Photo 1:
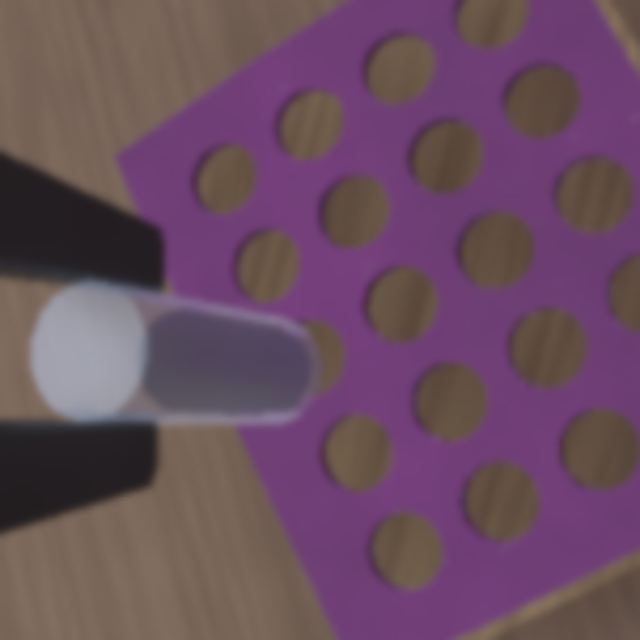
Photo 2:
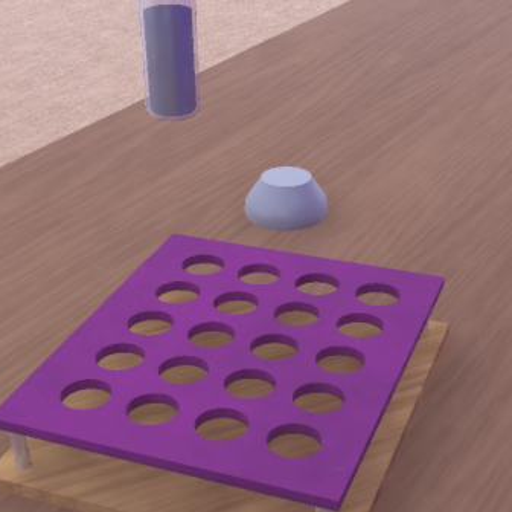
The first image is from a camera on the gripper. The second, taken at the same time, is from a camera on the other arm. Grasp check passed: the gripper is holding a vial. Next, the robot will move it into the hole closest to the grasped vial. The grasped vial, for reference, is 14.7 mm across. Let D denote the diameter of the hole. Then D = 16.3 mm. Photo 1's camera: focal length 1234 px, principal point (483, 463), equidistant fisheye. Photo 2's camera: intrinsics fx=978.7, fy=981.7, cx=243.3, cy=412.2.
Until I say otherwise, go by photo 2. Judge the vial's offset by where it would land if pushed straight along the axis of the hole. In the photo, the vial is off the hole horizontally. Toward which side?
The right side

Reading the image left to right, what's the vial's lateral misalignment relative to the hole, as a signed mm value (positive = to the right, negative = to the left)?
+2.0 mm

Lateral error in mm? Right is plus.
2.0 mm
